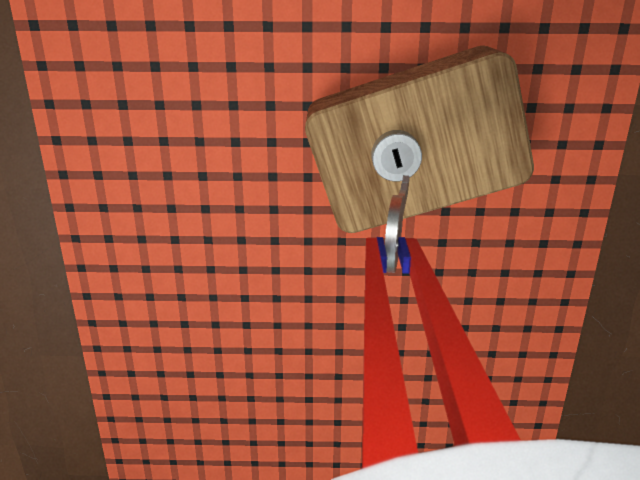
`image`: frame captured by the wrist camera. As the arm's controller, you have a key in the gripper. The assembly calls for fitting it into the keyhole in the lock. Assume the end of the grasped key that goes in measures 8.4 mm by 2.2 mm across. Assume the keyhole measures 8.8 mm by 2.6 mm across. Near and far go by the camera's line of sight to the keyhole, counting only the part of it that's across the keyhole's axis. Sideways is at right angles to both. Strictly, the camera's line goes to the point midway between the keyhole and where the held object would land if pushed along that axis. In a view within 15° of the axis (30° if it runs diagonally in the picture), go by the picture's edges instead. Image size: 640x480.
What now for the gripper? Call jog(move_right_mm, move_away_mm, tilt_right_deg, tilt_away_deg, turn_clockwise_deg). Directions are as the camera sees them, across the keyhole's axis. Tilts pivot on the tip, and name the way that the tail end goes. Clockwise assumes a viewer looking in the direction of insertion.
jog(-0.1, 1.3, 14, -2, -18)
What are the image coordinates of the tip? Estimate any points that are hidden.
[406, 180]
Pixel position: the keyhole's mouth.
[397, 158]
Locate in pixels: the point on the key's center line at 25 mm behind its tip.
[399, 211]
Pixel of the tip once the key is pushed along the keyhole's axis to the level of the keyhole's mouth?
[396, 155]
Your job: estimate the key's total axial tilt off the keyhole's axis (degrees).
14
